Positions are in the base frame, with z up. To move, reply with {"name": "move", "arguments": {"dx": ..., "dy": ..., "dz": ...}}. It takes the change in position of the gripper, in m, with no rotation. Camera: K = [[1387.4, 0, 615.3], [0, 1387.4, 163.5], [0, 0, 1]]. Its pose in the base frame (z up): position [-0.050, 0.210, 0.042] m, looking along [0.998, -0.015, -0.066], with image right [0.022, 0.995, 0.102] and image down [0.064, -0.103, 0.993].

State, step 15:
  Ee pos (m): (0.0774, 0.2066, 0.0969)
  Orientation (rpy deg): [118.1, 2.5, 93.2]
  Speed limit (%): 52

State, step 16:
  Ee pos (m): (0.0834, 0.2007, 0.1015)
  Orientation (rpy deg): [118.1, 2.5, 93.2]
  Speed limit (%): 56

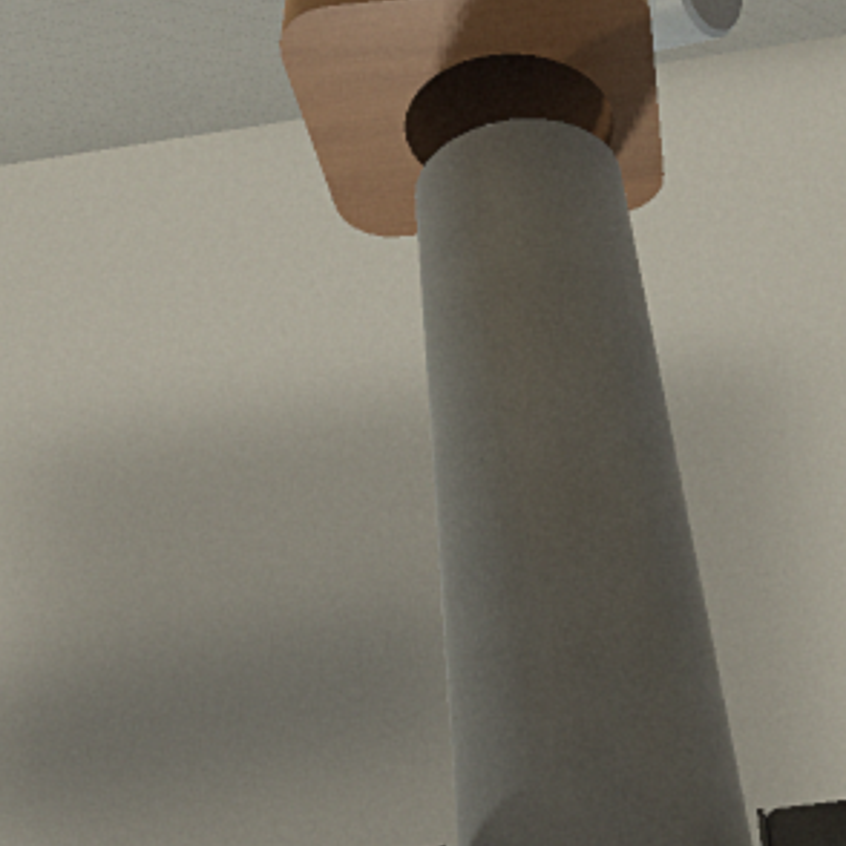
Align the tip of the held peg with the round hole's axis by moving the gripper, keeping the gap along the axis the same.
{"name": "move", "arguments": {"dx": -0.0037, "dy": -0.0004, "dz": -0.0029}}
